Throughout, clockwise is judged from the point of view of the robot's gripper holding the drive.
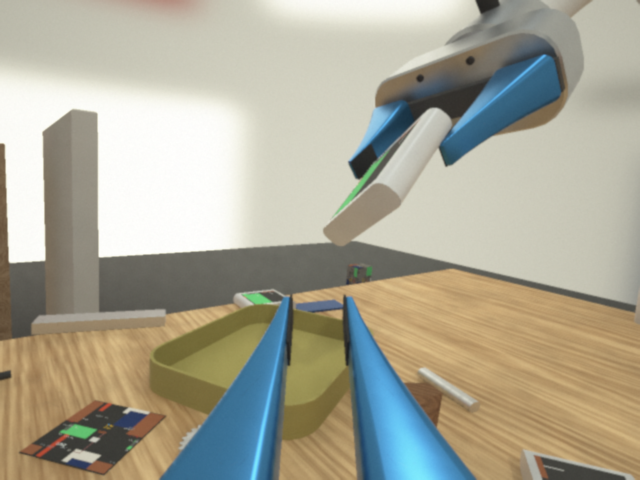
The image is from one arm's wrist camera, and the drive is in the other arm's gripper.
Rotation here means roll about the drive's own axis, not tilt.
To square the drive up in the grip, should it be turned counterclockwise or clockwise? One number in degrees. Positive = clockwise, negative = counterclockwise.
-26.3
